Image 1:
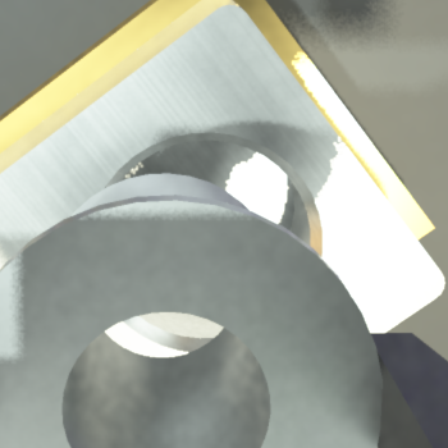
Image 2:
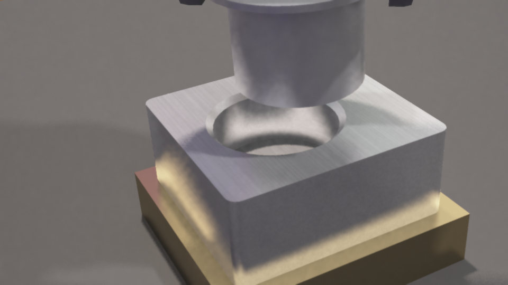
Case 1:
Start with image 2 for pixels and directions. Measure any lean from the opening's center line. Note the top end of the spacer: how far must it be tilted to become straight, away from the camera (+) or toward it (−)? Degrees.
2°
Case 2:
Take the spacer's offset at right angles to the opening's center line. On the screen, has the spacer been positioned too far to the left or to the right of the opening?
It has been positioned too far to the right.
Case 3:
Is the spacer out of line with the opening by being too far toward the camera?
Yes
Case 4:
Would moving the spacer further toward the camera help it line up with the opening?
No
